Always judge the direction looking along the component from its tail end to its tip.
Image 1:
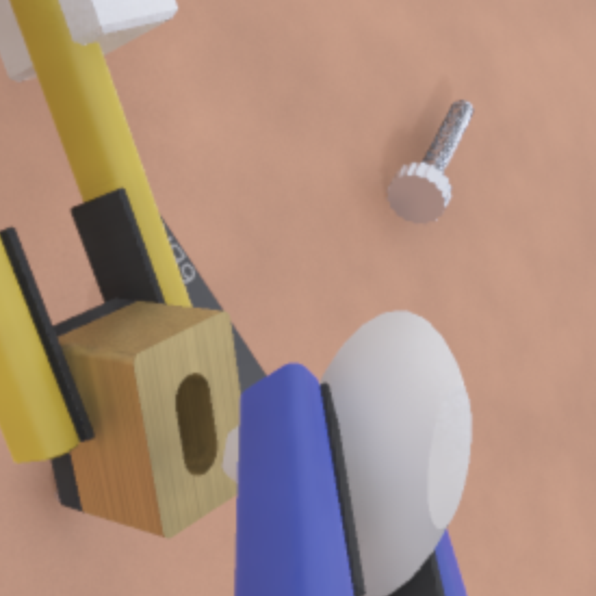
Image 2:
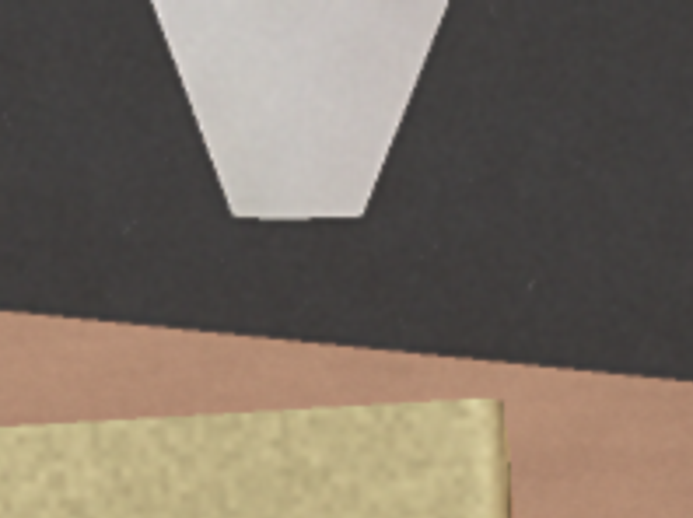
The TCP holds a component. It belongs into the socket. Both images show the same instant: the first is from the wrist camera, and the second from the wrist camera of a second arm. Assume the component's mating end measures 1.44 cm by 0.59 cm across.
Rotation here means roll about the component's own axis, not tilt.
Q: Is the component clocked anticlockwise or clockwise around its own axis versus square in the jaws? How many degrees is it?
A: 22 degrees anticlockwise

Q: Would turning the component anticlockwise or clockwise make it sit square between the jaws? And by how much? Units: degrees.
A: 22 degrees clockwise
